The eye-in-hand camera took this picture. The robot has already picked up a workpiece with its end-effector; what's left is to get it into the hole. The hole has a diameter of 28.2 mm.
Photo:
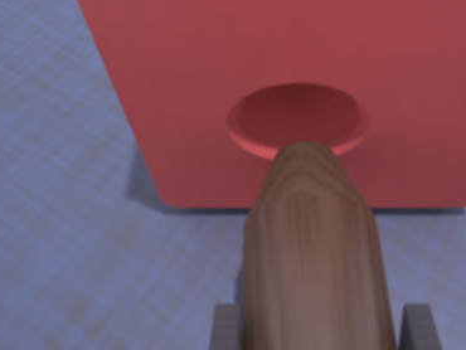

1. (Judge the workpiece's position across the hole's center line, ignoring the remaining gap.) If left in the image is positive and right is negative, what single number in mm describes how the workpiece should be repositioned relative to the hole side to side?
+1.3 mm

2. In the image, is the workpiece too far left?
No

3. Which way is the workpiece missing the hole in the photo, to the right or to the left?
It's missing it to the right.

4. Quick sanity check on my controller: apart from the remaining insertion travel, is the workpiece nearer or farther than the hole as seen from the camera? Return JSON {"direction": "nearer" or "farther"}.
{"direction": "farther"}

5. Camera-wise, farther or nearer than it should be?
Farther

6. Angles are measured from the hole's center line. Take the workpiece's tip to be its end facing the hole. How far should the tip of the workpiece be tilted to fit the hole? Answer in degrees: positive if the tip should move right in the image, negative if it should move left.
+2°

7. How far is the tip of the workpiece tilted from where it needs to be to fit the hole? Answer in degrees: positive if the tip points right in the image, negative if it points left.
-2°

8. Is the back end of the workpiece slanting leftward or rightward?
It slants rightward.
